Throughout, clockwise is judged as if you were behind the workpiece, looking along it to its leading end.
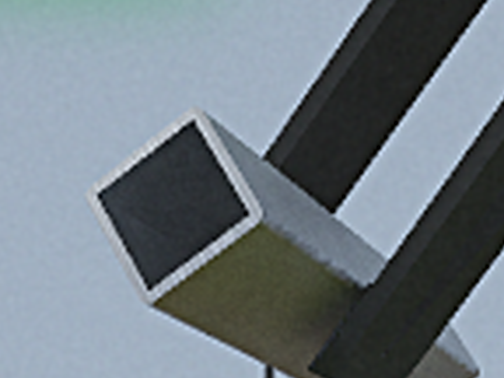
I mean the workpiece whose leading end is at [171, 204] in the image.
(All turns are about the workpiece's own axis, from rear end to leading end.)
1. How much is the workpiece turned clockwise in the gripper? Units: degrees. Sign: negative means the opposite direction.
-20

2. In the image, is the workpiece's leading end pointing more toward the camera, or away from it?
toward
